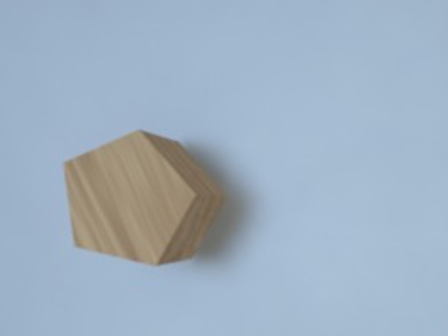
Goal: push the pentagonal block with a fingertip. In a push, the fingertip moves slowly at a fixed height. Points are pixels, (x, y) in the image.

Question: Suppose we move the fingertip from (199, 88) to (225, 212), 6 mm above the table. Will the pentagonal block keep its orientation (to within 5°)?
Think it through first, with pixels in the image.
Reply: In the image, it goes mostly down.
The center of mass is at (147, 201). Projected to the push's height, it's at (161, 202).
The push's line passes right of the center of mass.
Pushing down, right of the center of mass, turns it clockwise.
Answer: No
